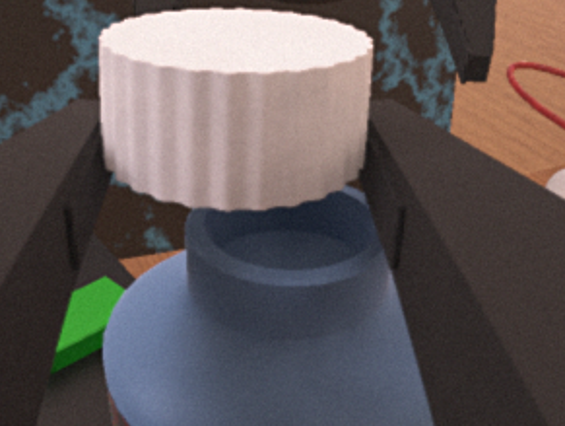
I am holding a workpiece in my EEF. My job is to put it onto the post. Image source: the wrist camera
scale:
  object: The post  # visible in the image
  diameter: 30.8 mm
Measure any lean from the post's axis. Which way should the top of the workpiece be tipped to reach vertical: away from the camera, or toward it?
toward
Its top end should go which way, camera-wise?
Toward the camera.
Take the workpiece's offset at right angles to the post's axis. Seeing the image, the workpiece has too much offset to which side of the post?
The left
